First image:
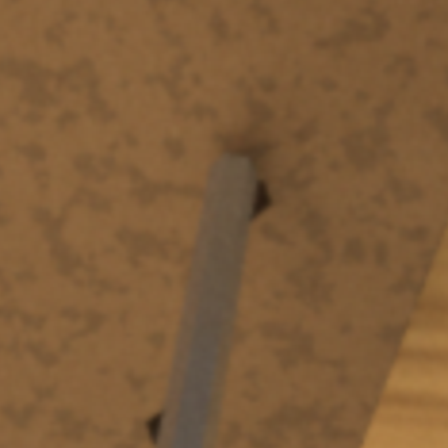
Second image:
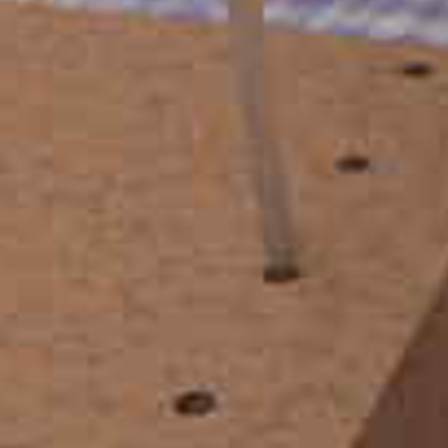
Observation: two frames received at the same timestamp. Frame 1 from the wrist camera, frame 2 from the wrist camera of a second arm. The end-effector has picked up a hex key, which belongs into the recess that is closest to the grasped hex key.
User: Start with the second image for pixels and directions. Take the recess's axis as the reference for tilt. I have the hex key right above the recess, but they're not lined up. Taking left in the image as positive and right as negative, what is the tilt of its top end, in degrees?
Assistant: 3°

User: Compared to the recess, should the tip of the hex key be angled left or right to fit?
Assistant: Left.

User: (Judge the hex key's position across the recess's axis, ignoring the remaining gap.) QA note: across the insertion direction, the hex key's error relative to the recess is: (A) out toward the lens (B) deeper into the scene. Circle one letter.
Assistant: B

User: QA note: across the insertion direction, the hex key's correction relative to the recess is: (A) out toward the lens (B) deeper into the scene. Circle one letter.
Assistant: A

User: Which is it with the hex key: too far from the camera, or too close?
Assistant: Too far from the camera, 4.0 mm.

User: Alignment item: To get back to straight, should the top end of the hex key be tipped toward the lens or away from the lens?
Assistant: The top end should be tipped 9° away from the lens.

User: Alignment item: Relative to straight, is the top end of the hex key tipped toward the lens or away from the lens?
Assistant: The top end is tipped 9° toward the lens.

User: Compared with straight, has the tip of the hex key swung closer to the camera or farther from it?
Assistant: farther
